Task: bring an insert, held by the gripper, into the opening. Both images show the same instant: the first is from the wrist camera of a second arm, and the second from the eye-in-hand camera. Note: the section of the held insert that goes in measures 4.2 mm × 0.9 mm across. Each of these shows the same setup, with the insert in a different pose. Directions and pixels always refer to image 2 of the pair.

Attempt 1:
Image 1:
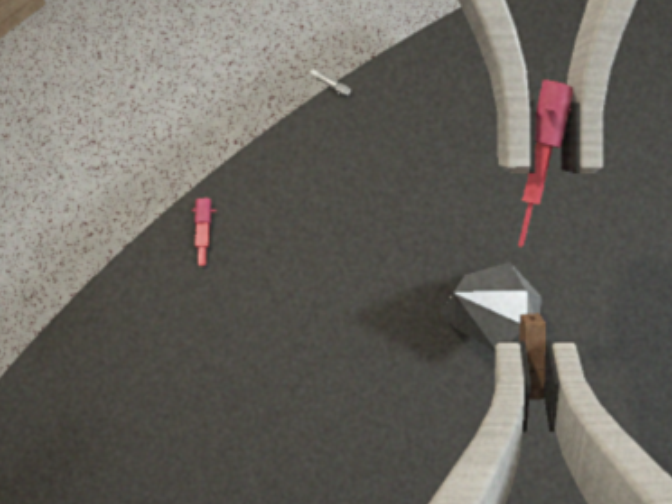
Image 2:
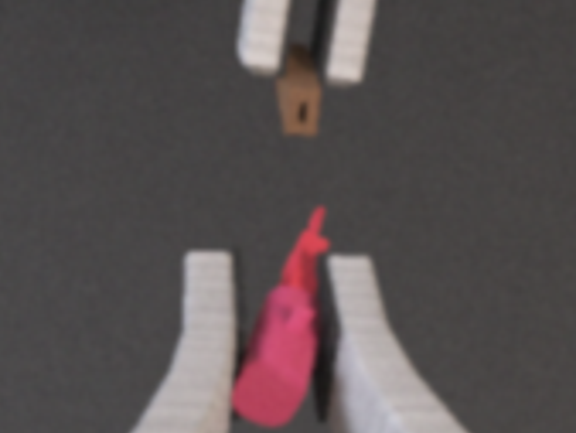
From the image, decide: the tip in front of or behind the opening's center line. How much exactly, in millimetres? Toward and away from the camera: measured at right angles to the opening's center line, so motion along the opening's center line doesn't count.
Behind, 10.3 mm
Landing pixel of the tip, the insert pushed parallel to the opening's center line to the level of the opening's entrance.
[306, 164]

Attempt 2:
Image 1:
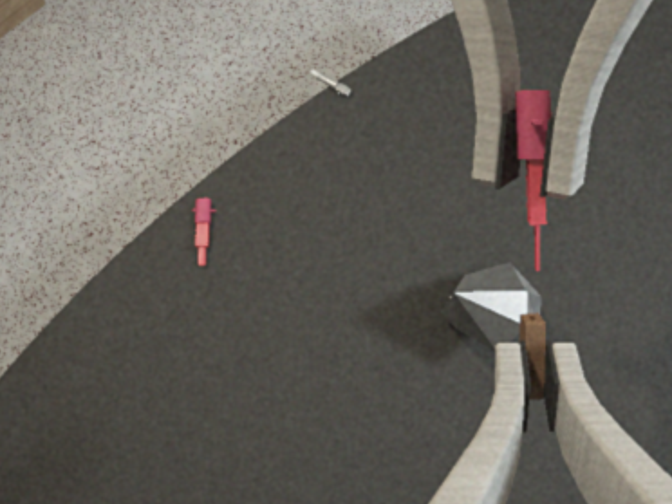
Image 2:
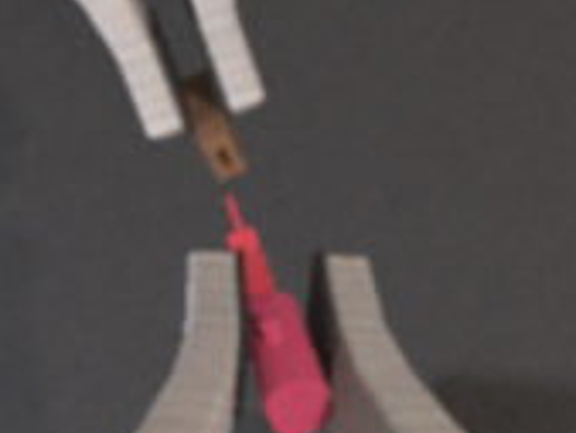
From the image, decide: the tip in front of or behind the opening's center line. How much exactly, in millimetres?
In front, 1.4 mm
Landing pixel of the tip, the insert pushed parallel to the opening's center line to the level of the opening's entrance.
[216, 154]

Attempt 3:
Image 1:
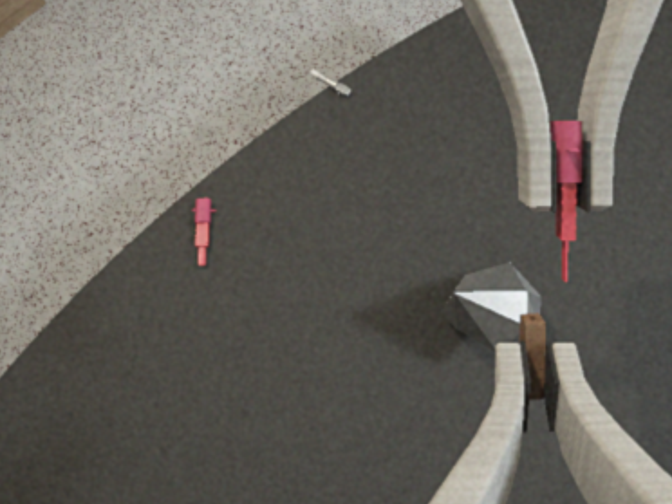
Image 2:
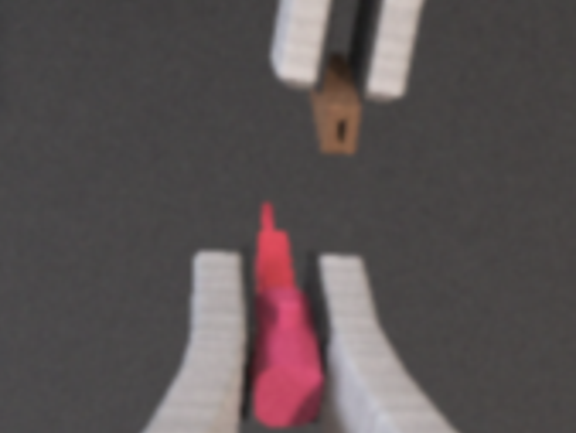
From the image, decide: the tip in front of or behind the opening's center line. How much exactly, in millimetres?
Behind, 9.3 mm
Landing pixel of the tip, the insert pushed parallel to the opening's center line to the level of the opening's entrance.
[264, 190]

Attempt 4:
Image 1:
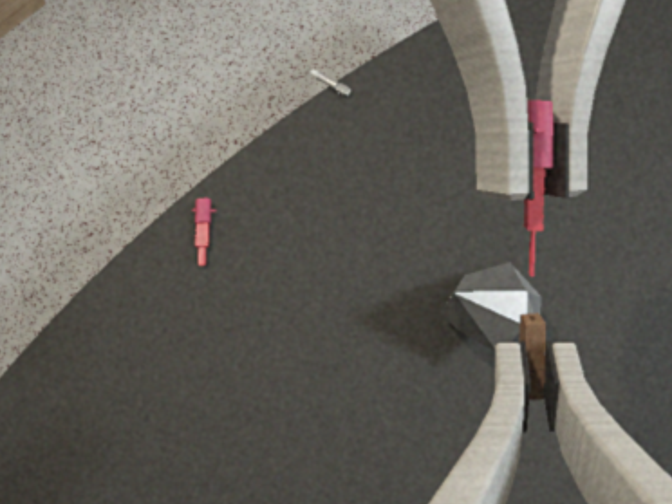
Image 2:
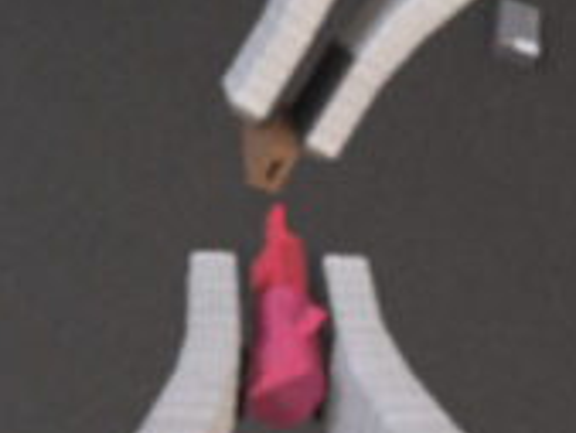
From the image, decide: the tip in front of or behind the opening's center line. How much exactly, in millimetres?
Behind, 1.6 mm
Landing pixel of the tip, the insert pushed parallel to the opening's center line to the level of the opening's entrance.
[268, 179]

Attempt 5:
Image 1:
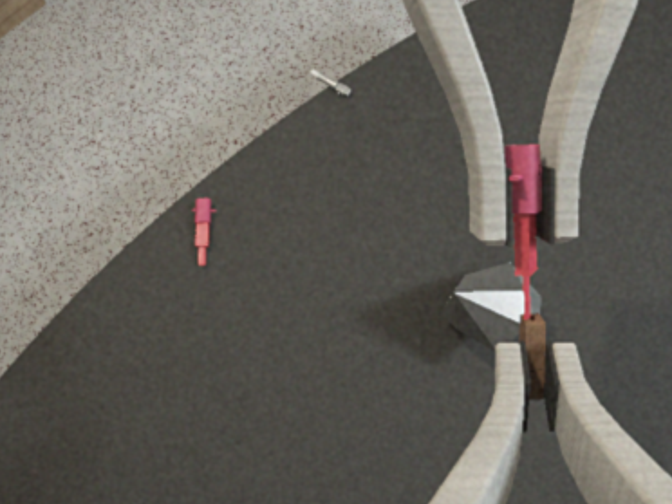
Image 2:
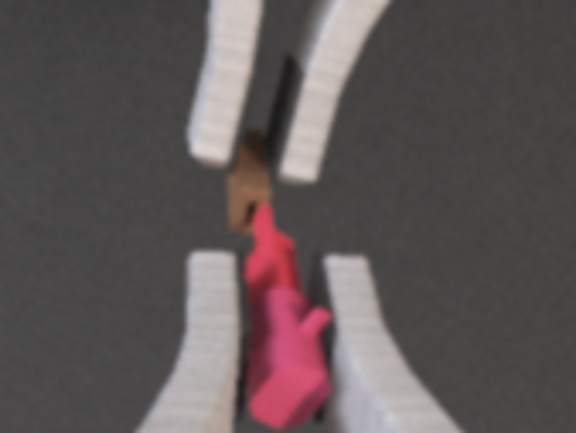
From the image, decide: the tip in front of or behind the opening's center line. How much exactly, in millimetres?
In front, 0.1 mm
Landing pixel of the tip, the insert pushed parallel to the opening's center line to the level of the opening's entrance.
[260, 211]
